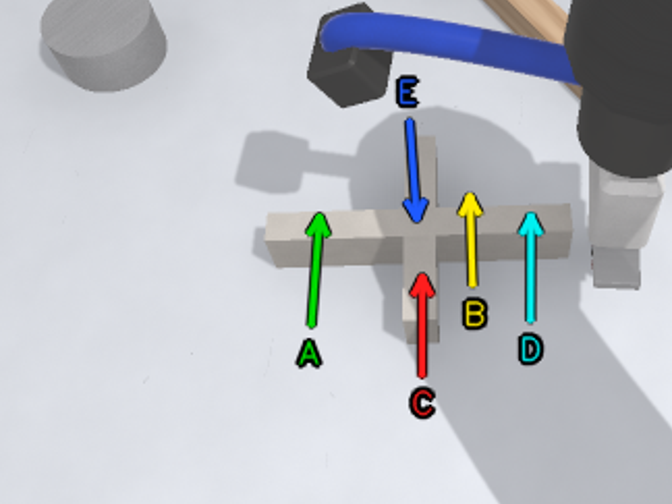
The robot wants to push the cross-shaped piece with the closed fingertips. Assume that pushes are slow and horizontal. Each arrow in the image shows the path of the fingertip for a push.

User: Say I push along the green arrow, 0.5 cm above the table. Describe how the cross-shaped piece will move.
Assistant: It slides, and turns clockwise by about 30° (seen from above).
